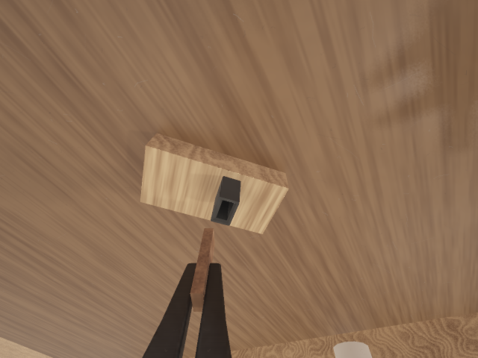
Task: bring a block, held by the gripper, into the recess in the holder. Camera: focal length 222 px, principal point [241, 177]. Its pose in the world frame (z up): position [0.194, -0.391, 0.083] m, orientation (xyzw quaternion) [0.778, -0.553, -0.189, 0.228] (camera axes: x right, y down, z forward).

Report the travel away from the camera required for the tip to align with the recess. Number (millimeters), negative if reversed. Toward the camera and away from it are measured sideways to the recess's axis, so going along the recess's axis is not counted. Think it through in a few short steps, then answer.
Tip at [209, 236], recess at [224, 212]
Gap along the axis ≈ 3.0 mm
Pushed straight in, it lands at [210, 233]
Its miss has a component of 23.4 px farther from the camera
Scale that way ≈ 1.03 px/mm
Offset = 23.4 / 1.03 = 22.7 mm
Answer: -22.7

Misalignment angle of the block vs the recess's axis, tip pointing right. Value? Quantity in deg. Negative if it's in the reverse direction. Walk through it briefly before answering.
Tip at [209, 236]
30 mm back along its center line: [203, 273]
If it were straight, that would be at [201, 276]
The difference has a component of 1.2 px right
At about 1.72 px/mm, that's 1.2 / 1.72 = 0.7 mm
Its tail end leans asin(0.7 / 30) = 1° that way, so its tip points left
Answer: -1

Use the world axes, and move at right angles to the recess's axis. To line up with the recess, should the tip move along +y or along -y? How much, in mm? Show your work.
Move right ≈ 6.9 mm, along [0.13, -0.99, 0.00]
Move farther from the camera ≈ -22.8 mm, along [-0.99, -0.13, 0.00]
y: 6.9 × -0.99 + -22.8 × -0.13 = -3.9 mm
Answer: 3.9 mm -y

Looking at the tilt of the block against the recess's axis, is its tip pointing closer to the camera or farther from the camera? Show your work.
If it were straight, the block would be seen about 50° from end-on
It's seen about 44° from end-on
Its tail end leans 50 - 44 = 6° closer to the camera, so its tip points farther from the camera
Answer: farther

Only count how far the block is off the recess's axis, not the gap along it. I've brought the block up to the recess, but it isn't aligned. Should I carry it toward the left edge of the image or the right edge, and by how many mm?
The right edge, 6.9 mm

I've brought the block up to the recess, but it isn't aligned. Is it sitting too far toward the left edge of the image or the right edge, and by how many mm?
The left edge, 6.9 mm

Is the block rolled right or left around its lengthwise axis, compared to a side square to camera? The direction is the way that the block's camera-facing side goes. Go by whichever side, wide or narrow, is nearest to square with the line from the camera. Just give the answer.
left

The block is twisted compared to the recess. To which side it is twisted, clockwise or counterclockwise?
Counterclockwise

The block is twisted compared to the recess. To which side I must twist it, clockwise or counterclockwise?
Clockwise

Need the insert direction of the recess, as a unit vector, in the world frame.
[0.00, 0.00, -1.00]

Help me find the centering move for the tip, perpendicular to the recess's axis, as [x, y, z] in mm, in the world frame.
[23.5, -3.7, 0.0]
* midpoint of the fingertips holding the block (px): [204, 266]
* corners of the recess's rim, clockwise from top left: [222, 201], [233, 204], [226, 222], [215, 219]
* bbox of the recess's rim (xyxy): [215, 201, 233, 222]
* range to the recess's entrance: 14.8 cm
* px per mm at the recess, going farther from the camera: 1.1
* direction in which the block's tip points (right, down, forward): [0.00, -0.48, 0.88]
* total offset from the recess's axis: 23.8 mm
